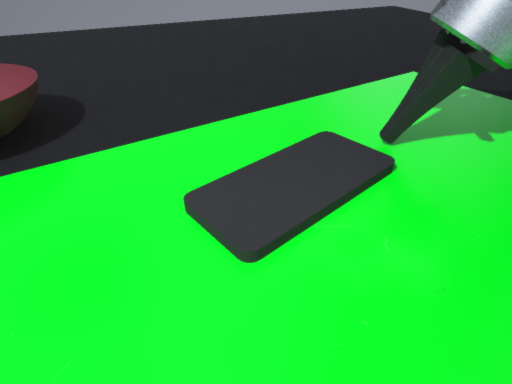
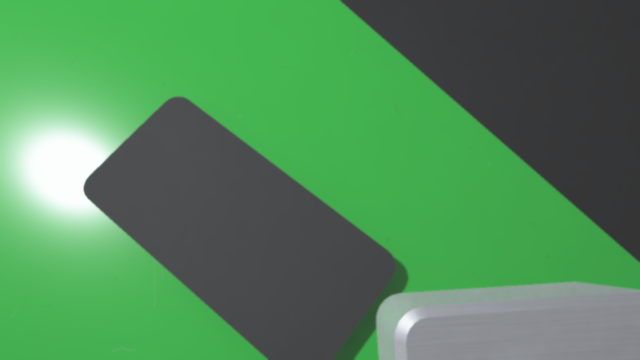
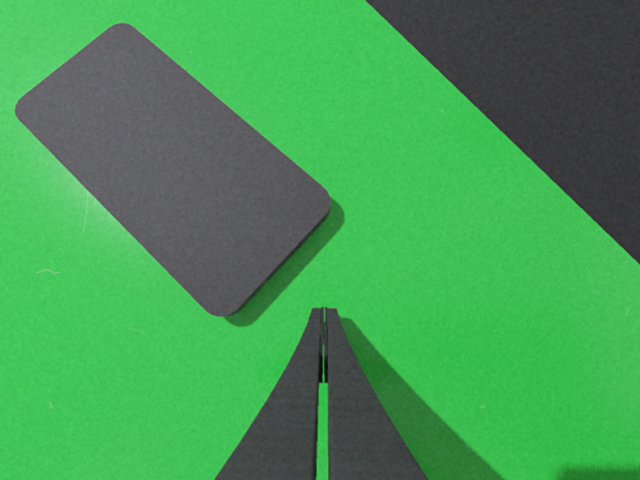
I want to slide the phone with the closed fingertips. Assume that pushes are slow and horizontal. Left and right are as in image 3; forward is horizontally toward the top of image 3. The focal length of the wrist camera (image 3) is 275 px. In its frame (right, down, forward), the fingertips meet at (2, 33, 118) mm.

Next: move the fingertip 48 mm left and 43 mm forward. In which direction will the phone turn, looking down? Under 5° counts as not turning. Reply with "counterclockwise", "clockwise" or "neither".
neither

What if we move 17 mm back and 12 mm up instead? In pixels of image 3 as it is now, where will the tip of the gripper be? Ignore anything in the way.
(324, 366)

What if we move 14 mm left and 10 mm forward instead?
(291, 294)
